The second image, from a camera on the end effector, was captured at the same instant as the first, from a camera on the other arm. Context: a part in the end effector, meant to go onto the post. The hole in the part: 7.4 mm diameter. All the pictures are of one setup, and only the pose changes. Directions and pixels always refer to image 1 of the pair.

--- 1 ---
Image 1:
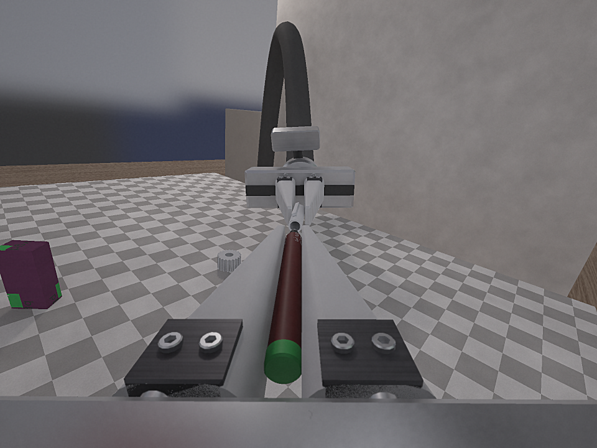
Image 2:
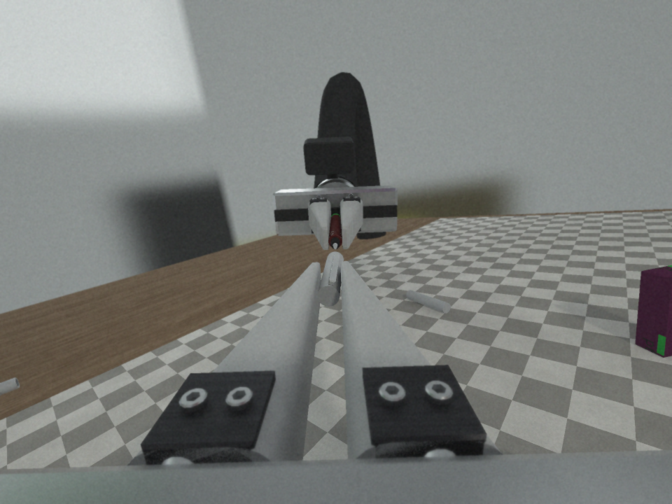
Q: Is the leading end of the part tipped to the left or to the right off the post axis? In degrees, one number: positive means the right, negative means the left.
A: -3

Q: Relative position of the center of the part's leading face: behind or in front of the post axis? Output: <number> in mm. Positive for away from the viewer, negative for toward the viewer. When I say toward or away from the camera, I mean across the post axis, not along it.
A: 2.6

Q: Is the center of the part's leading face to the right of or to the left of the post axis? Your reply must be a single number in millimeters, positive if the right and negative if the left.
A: 0.2

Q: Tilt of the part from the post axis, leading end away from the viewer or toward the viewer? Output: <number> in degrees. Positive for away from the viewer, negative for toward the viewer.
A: -1
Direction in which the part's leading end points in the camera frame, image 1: [-0.07, 0.28, -0.96]

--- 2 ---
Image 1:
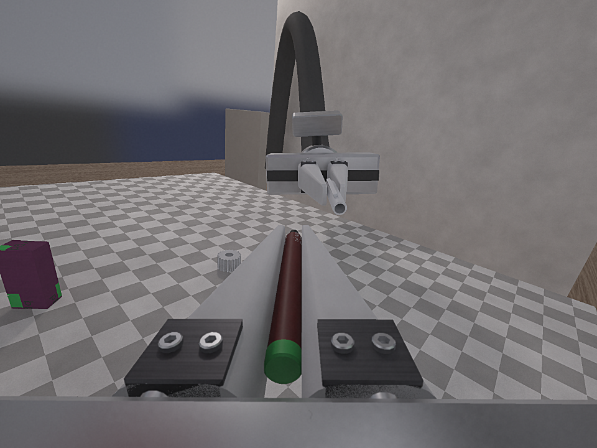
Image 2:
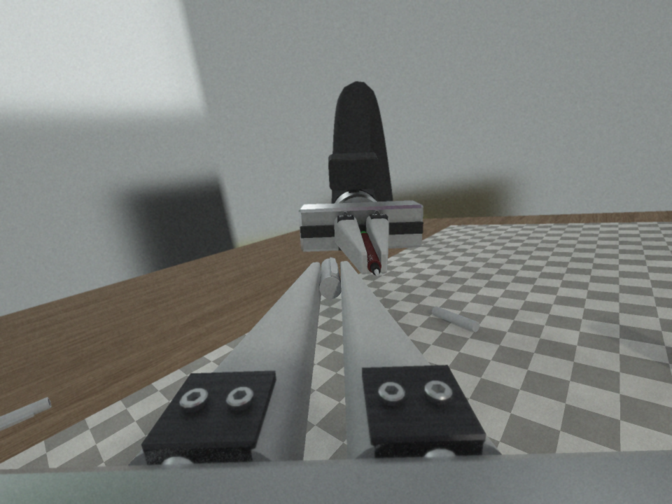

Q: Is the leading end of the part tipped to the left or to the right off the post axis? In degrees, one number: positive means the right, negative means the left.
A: 1

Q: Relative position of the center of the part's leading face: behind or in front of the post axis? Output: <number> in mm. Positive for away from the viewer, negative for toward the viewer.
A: -5.1

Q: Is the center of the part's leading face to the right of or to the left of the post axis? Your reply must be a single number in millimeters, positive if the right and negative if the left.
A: 32.5

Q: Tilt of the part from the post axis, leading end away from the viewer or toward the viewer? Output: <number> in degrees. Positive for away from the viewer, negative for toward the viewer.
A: 8
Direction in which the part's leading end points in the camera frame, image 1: [0.03, 0.43, -0.90]

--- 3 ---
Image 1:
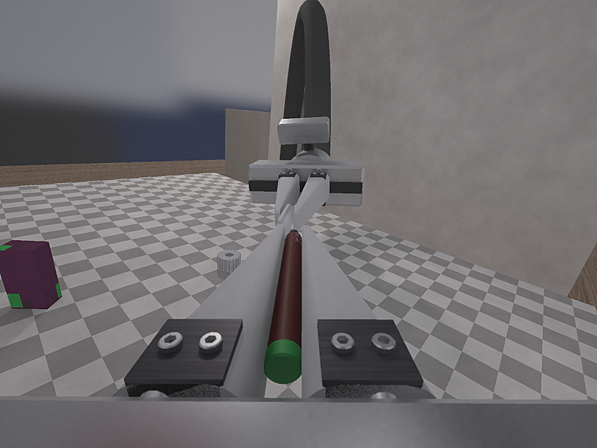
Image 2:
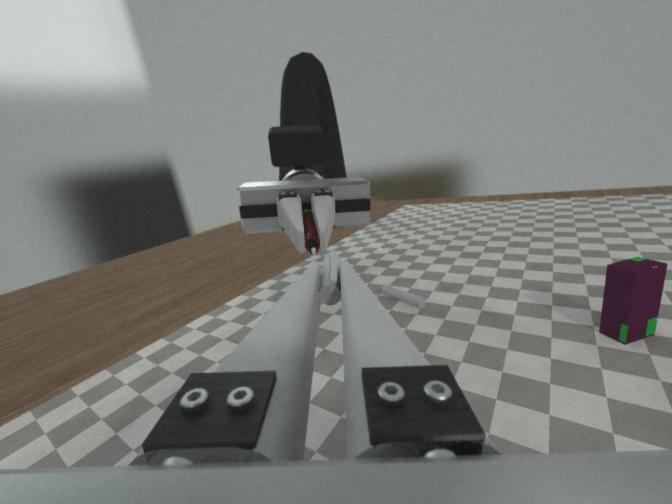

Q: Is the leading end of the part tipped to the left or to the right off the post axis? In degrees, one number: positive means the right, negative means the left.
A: -6

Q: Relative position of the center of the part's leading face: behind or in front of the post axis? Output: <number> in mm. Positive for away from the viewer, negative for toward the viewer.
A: 6.0

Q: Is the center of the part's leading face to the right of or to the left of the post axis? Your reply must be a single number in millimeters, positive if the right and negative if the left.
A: -9.3

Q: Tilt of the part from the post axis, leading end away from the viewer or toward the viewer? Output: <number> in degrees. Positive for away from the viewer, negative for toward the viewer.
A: 4
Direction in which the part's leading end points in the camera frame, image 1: [-0.14, 0.36, -0.92]

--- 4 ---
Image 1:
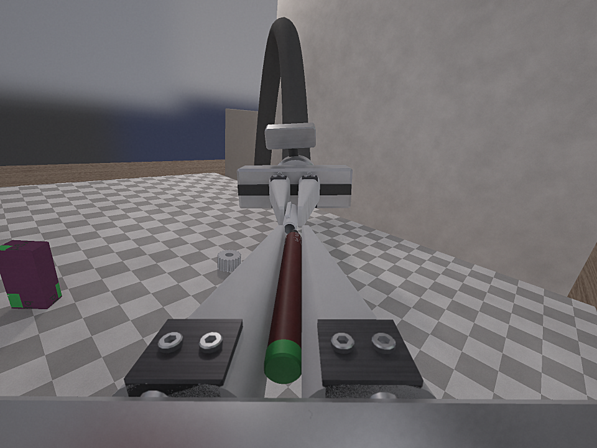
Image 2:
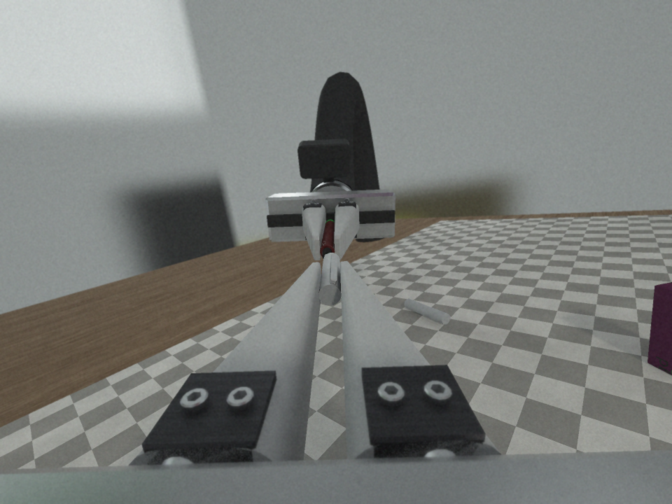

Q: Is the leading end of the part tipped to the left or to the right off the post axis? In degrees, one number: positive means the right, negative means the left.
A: 0

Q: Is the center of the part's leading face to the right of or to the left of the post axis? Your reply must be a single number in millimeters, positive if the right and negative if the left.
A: -3.3

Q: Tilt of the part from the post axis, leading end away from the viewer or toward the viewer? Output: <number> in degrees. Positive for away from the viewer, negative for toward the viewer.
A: 0
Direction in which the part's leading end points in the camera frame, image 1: [-0.01, 0.30, -0.95]
